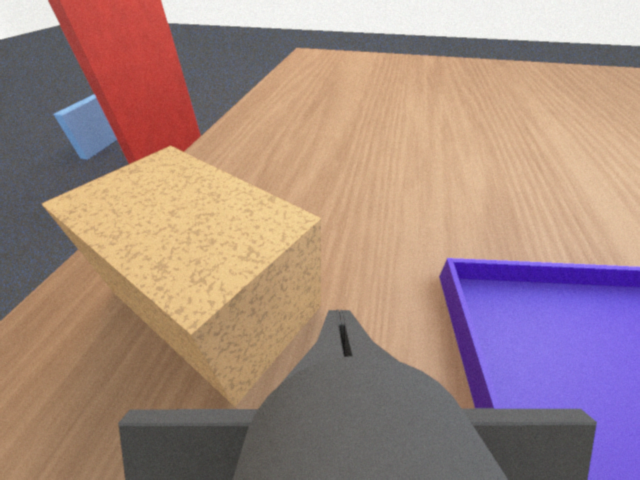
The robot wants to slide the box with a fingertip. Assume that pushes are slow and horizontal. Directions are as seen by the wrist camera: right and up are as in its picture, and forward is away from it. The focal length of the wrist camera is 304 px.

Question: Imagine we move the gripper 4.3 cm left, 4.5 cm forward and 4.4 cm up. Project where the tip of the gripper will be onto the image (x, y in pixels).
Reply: [270, 239]

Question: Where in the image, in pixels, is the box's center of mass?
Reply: [199, 261]

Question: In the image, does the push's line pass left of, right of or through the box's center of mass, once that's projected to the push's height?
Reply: Right of it

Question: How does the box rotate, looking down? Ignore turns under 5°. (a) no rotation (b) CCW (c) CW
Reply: b
